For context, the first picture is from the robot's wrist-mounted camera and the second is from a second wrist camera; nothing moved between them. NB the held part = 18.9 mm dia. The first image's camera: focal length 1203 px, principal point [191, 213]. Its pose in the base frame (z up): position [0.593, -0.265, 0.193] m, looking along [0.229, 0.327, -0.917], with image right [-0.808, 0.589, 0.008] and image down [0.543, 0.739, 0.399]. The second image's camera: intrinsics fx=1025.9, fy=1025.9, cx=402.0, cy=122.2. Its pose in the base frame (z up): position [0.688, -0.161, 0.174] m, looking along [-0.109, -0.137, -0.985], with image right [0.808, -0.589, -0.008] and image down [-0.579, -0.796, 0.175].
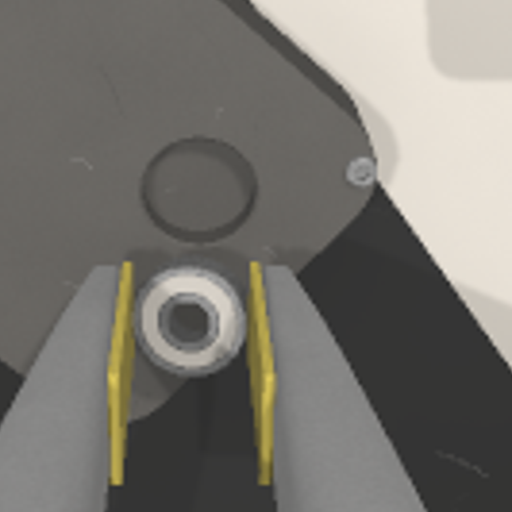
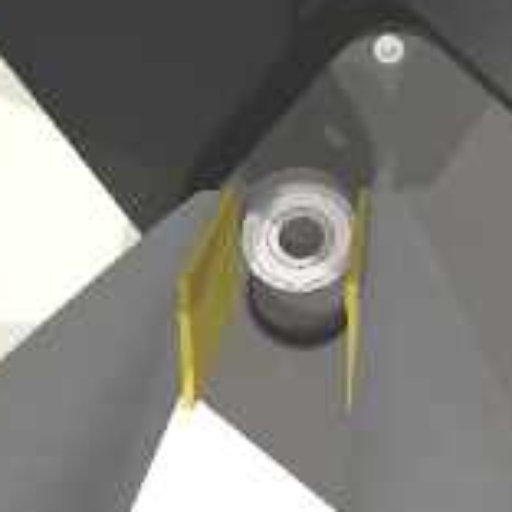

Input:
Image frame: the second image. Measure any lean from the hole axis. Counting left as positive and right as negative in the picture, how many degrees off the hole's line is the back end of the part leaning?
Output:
-12°

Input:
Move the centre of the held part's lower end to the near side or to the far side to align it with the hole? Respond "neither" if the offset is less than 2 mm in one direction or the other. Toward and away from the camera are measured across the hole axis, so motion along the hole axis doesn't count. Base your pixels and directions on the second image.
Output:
Far side

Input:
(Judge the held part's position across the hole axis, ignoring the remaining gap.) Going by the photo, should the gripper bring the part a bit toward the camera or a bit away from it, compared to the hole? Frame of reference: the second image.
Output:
A bit away from the camera, 15.7 mm.
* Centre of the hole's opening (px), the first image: [199, 194]
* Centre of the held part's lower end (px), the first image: [194, 310]
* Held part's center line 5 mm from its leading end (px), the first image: [189, 320]
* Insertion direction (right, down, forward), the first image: [-0.01, -0.40, 0.92]
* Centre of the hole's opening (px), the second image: [301, 295]
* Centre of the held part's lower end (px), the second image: [298, 222]
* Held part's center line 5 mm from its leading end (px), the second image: [300, 235]
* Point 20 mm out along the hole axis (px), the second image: [288, 339]
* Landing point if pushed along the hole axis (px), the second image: [305, 204]
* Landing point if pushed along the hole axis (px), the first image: [193, 280]
